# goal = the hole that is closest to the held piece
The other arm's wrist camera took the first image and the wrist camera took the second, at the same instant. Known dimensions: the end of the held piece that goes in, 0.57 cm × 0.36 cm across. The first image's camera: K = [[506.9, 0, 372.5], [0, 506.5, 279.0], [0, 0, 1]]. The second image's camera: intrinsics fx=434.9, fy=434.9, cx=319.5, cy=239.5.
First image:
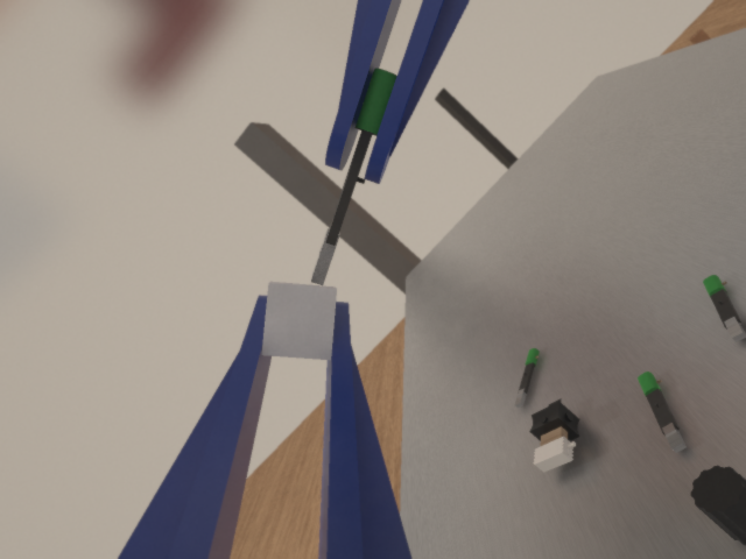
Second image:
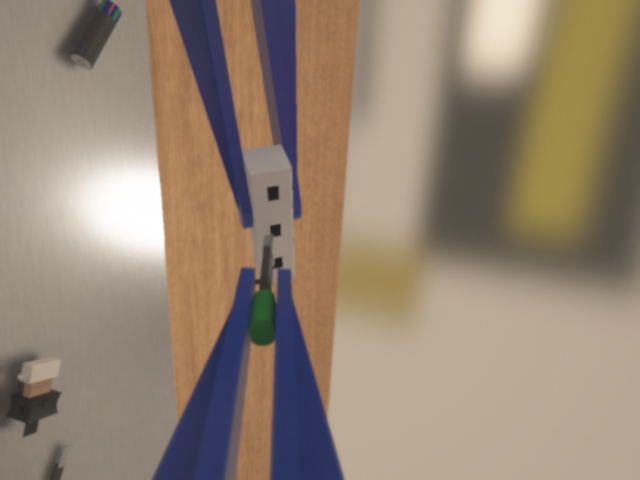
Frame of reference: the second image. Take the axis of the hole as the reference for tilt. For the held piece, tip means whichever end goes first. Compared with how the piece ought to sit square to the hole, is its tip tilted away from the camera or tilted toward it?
Away from the camera

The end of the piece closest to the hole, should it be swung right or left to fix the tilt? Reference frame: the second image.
It should be swung left.

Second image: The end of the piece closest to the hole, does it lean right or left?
It leans right.

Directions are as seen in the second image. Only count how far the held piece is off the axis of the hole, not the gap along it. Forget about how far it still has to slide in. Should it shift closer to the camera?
Yes

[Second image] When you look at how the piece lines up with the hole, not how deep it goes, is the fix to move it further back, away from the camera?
No

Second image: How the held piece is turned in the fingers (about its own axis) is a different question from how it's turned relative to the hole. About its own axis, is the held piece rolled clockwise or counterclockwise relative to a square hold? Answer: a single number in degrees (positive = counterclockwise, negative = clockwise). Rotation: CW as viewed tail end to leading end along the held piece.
+9

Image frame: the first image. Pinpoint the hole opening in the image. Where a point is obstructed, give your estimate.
(304, 290)

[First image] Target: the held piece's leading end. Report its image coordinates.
(317, 281)

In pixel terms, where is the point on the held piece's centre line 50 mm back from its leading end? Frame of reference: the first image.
(375, 107)

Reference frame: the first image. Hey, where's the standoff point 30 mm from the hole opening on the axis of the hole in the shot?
(314, 185)

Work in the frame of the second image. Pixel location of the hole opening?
(275, 230)

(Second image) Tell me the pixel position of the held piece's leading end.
(269, 241)

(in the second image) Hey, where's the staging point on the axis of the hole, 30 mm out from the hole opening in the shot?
(295, 285)

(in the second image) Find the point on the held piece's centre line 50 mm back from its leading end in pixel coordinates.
(263, 314)

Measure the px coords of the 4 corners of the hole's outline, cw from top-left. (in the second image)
(269, 225), (280, 223), (281, 235), (270, 237)

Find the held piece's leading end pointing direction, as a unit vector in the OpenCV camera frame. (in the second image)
[-0.07, -0.42, 0.91]

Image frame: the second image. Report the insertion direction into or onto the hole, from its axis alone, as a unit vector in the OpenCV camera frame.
[-0.30, -0.65, 0.70]

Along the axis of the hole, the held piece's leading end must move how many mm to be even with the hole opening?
3.0 mm

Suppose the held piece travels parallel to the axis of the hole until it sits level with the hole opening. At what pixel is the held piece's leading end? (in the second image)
(268, 236)

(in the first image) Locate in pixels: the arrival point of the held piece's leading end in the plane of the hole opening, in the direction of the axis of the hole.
(316, 291)
